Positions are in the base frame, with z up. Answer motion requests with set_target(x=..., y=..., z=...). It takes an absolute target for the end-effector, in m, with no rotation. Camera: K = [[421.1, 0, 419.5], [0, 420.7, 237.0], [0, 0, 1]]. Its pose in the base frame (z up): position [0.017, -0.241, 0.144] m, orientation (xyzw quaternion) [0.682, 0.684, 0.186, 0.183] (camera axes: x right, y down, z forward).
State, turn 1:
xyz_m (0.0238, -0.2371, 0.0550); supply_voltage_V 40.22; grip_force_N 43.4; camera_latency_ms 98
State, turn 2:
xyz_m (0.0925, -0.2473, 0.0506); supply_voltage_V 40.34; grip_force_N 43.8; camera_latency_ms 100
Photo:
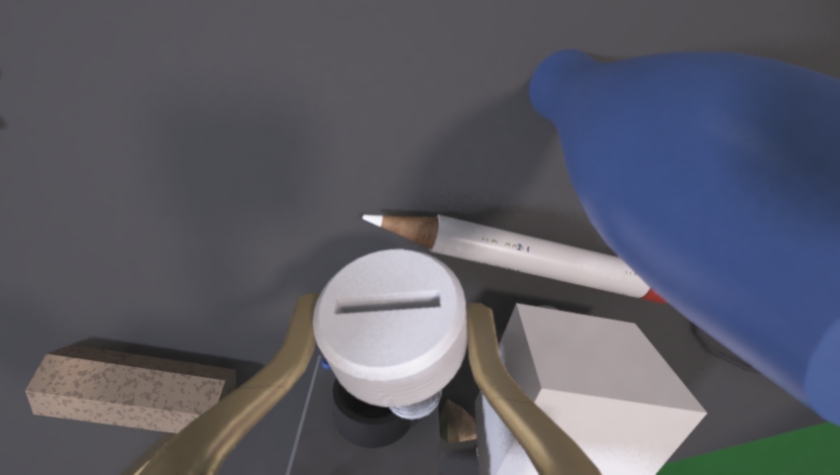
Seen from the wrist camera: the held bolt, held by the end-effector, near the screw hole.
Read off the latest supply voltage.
40.34 V
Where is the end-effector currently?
(0.0925, -0.2473, 0.0506)
